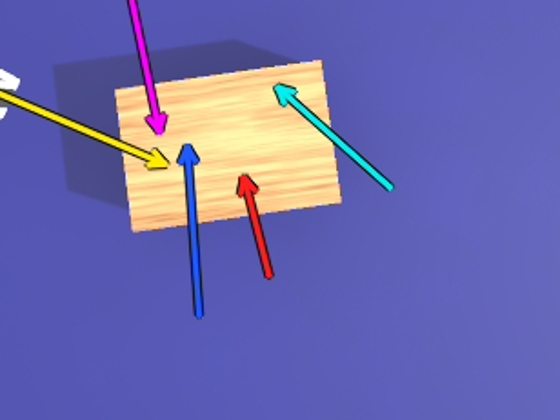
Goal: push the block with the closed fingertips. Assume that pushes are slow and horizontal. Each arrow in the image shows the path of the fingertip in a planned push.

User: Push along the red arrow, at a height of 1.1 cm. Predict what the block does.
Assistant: It slides along with almost no turn.
